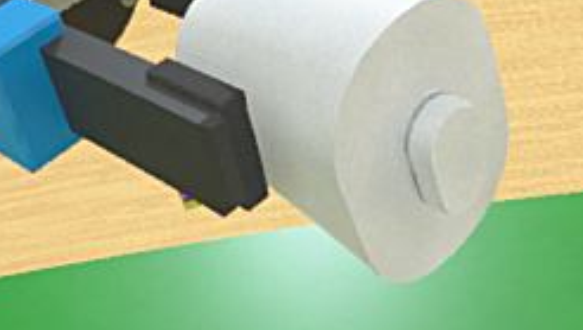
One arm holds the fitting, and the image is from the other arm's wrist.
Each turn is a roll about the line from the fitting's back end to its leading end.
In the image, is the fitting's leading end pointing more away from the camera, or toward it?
toward
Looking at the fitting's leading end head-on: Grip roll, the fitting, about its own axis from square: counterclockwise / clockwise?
counterclockwise
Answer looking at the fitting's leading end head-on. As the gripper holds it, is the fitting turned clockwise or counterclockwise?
counterclockwise
